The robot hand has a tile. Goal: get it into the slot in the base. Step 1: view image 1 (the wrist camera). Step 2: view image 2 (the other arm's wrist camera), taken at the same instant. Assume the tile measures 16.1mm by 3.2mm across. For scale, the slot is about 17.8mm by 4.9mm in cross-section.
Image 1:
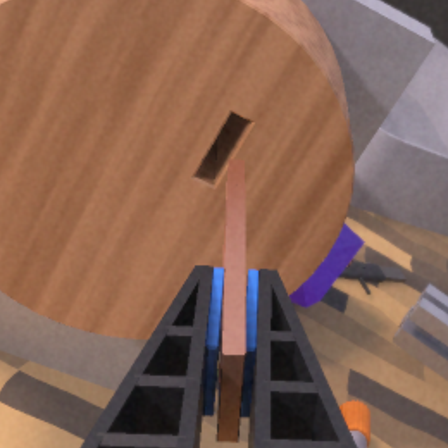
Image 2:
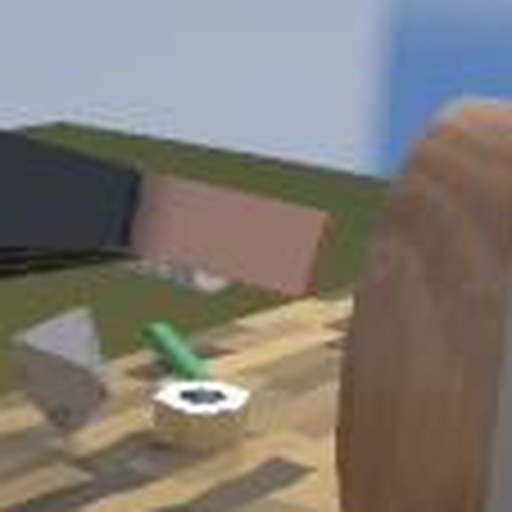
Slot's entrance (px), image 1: (222, 150)
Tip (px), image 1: (234, 195)
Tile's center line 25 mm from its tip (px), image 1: (233, 263)
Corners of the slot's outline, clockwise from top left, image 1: (231, 113), (252, 123), (214, 186), (193, 177)
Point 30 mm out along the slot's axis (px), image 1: (216, 228)
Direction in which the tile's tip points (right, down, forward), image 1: [-0.11, -0.46, 0.88]
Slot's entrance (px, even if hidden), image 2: (420, 280)
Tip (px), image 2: (318, 256)
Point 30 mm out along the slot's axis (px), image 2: (268, 253)
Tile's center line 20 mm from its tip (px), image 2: (221, 232)
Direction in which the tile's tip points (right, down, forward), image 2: [0.90, 0.29, -0.33]
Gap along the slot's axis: 19 mm
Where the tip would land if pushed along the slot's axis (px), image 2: (416, 273)
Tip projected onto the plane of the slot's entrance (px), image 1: (236, 149)

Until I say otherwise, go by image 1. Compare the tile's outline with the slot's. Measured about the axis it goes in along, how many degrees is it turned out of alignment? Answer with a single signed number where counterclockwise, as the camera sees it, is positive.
+24 degrees

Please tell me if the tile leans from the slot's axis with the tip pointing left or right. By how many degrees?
1° left

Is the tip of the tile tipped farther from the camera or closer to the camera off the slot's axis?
Farther

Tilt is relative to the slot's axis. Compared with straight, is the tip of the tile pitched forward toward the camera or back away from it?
The tip is pitched back away from the camera.

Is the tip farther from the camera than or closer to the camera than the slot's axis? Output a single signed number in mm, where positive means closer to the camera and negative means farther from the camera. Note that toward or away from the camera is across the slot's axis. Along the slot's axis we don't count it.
1

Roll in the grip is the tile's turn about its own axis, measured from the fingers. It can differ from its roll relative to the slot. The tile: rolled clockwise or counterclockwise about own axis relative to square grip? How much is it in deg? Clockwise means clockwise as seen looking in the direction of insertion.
0°

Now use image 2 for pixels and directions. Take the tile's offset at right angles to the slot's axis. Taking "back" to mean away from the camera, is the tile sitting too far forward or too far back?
too far forward

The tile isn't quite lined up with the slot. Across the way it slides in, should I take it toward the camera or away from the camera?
away

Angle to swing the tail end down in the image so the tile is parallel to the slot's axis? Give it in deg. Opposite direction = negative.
4

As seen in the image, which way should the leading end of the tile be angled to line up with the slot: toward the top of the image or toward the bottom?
top
